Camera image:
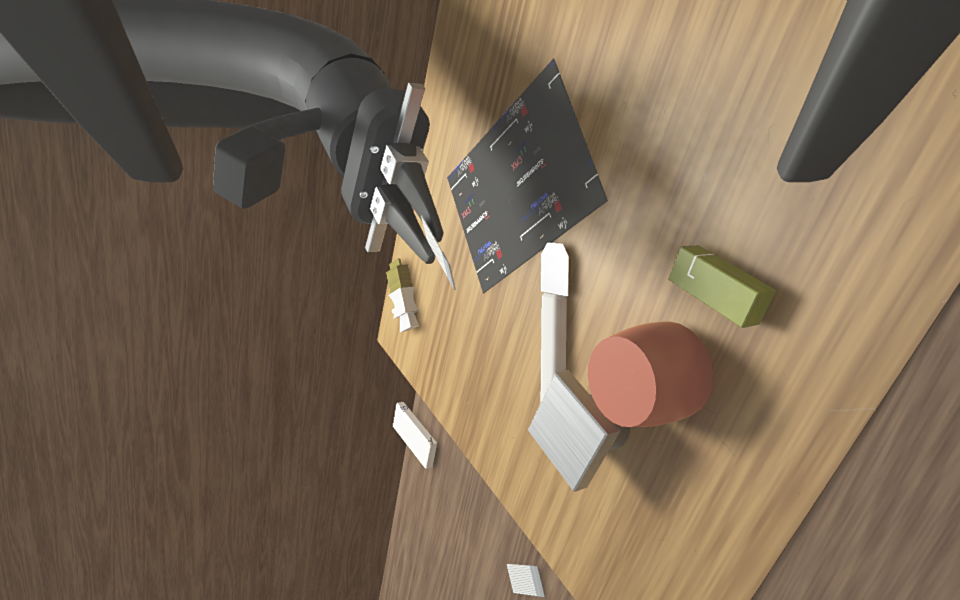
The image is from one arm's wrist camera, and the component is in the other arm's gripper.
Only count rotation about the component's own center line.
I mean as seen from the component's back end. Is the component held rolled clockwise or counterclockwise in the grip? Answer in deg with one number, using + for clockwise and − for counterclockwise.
27
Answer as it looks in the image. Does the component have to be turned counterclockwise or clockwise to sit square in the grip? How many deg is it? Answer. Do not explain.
27° clockwise
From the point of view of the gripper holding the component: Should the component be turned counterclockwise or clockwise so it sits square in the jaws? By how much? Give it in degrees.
27° counterclockwise
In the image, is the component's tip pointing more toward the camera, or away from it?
Toward
